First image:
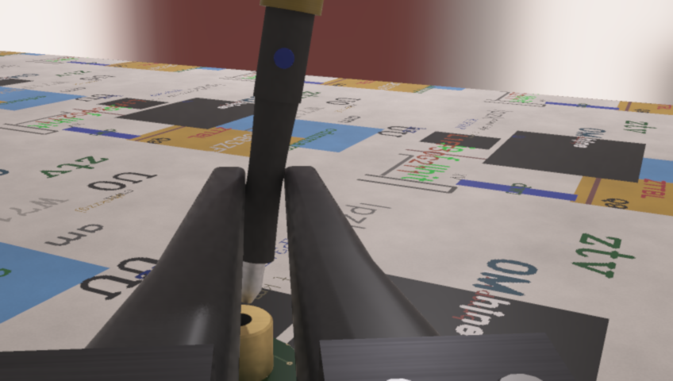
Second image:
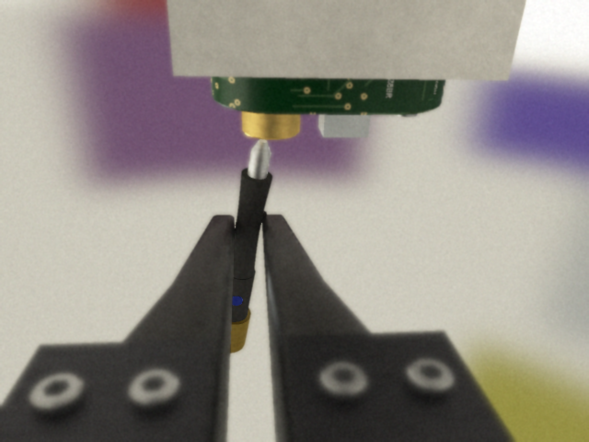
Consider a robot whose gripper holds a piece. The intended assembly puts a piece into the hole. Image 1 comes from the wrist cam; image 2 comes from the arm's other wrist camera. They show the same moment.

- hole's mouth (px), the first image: [237, 319]
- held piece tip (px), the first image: [246, 301]
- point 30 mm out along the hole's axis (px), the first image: [232, 154]
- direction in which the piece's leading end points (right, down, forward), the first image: [-0.17, 0.96, 0.21]
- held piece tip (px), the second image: [263, 140]
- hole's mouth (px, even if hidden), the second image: [271, 131]
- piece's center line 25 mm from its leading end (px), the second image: [246, 234]
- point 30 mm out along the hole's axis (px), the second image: [269, 250]
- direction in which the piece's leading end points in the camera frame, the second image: [0.20, -0.83, -0.52]
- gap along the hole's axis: 2.7 mm
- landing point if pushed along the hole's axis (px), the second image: [263, 128]
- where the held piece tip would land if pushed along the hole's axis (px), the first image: [246, 315]
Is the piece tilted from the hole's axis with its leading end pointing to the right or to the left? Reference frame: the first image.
left
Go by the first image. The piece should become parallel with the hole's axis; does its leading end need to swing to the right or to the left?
right
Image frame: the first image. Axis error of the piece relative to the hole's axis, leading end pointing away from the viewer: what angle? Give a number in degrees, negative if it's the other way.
-4
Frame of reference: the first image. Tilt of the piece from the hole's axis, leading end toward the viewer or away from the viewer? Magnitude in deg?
toward, 4°
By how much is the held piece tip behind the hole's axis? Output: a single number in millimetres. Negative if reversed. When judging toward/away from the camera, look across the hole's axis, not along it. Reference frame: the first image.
1.6
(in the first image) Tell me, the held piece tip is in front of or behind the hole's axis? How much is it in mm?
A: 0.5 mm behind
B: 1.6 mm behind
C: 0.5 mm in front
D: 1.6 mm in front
B
